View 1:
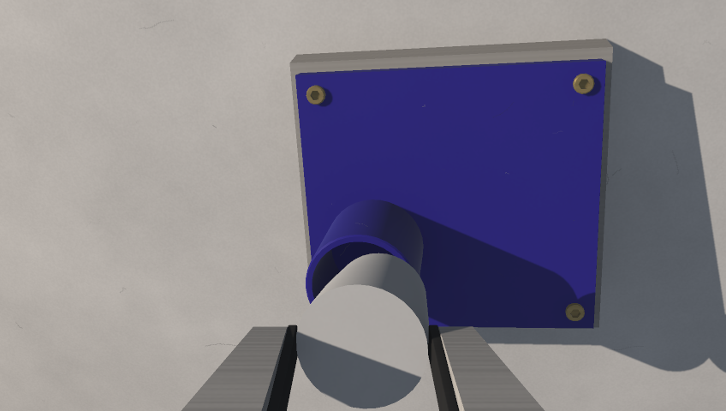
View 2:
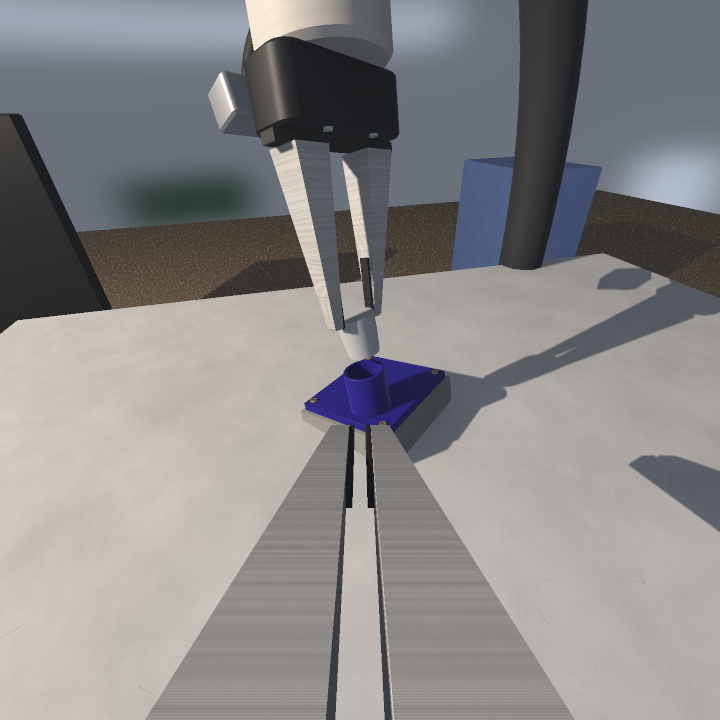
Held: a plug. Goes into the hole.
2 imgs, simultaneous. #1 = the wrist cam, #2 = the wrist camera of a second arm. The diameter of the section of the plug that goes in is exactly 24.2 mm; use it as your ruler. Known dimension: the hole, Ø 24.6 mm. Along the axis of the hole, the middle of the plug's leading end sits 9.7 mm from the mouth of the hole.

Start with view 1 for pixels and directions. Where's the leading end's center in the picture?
[380, 297]

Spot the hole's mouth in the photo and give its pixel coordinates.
[360, 288]

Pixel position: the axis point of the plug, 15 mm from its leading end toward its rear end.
[370, 323]

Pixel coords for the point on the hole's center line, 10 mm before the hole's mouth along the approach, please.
[354, 306]

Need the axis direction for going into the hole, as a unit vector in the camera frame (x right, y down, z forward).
[0.14, -0.29, 0.95]

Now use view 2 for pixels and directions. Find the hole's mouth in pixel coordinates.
[363, 369]

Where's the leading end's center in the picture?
[364, 352]

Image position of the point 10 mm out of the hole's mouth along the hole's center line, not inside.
[360, 356]

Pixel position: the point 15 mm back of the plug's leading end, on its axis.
[358, 331]

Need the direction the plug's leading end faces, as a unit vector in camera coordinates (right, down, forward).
[0.24, 0.87, 0.43]

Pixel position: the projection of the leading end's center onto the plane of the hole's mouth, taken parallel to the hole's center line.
[366, 364]

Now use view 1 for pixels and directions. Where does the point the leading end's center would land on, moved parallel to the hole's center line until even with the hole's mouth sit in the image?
[384, 280]

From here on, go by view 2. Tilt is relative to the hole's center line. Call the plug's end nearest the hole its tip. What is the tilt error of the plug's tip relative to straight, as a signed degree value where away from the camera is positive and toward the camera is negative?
-2°

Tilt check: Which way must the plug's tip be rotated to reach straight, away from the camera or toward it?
The tip must be rotated 2° away from the camera.

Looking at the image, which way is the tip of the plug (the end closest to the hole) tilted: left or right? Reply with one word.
right

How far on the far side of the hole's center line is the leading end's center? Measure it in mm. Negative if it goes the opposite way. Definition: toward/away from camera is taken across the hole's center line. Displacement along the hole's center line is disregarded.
6

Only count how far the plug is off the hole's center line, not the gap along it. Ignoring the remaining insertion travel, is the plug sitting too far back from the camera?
Yes.
